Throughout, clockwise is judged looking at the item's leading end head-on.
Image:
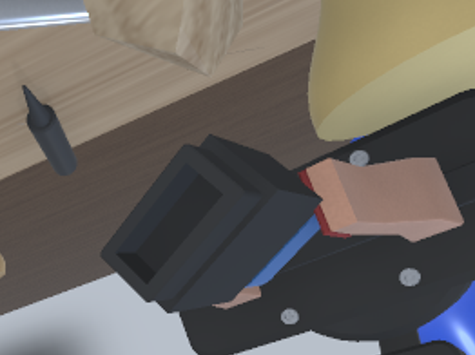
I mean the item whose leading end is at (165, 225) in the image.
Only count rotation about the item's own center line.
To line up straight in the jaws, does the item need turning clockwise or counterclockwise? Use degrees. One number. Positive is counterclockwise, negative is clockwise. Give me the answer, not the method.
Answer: -26
